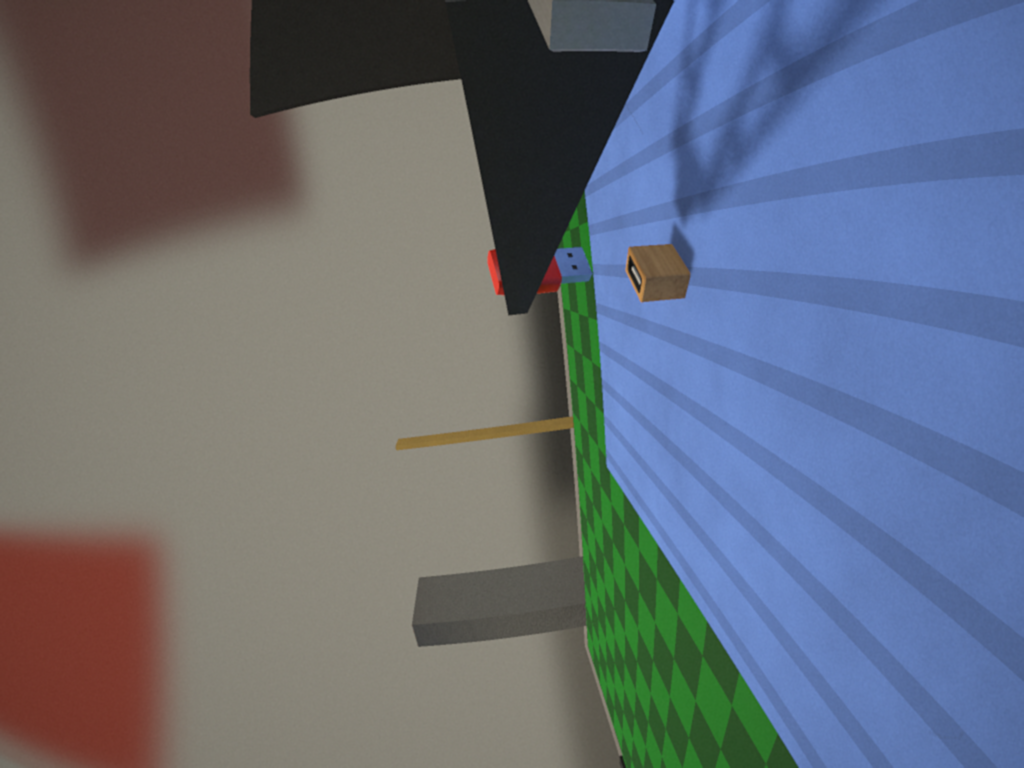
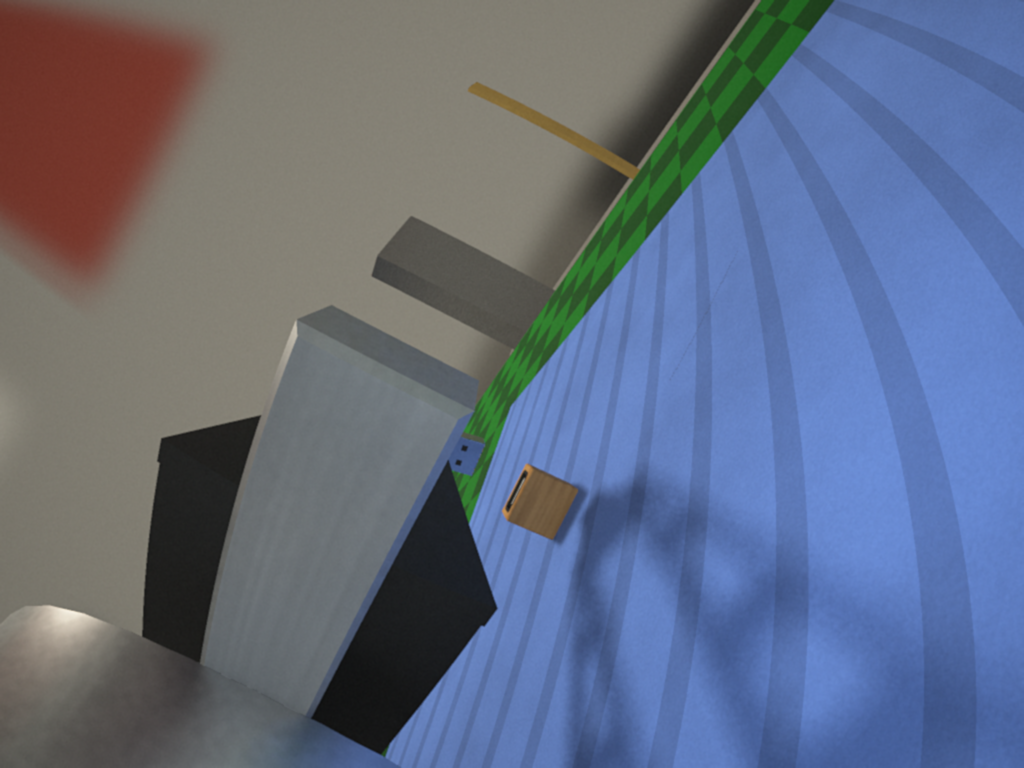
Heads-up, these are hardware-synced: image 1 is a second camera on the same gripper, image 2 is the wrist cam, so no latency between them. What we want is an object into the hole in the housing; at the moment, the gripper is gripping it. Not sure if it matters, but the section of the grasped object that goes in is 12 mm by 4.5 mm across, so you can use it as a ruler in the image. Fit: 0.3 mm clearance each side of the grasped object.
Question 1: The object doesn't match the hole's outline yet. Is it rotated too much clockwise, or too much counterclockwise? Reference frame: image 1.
It's rotated too much clockwise.

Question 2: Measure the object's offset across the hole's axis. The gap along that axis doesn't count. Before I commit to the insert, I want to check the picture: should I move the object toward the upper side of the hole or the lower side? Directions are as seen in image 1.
Move it toward the lower side in the picture.

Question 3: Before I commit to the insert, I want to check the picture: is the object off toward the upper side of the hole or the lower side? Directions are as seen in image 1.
It's off toward the upper side in the picture.

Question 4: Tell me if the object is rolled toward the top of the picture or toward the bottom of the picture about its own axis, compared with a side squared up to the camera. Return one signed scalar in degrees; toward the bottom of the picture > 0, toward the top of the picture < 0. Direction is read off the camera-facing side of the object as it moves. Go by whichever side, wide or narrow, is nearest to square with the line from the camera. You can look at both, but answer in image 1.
-36

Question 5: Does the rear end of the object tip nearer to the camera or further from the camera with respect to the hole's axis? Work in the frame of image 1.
Nearer

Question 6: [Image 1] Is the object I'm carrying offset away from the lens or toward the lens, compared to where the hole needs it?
It's offset away from the lens.

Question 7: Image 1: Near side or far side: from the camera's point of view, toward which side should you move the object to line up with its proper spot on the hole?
Near side

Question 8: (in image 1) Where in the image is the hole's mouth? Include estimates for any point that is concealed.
(634, 274)

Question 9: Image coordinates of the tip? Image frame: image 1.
(585, 263)

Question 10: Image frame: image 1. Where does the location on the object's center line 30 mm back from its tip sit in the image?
(502, 271)

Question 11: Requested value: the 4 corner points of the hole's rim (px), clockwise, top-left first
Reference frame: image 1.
(629, 257), (641, 279), (639, 290), (628, 269)

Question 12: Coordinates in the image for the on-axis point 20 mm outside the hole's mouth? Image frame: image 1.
(579, 278)

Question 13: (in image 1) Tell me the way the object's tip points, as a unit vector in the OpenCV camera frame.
[0.96, -0.15, 0.24]

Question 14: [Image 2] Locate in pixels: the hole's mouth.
(516, 491)

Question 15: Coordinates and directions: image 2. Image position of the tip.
(477, 457)

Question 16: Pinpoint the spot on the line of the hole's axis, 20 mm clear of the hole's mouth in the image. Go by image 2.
(461, 465)

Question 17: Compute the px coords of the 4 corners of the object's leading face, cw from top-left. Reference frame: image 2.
(483, 437), (485, 444), (471, 476), (470, 469)

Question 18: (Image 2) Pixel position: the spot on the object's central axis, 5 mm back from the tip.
(463, 452)

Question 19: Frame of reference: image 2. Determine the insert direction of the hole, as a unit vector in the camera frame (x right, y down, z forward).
[0.88, 0.45, 0.15]

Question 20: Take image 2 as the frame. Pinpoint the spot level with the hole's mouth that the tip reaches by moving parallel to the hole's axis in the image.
(524, 479)

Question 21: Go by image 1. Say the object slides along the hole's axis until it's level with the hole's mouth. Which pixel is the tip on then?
(631, 260)
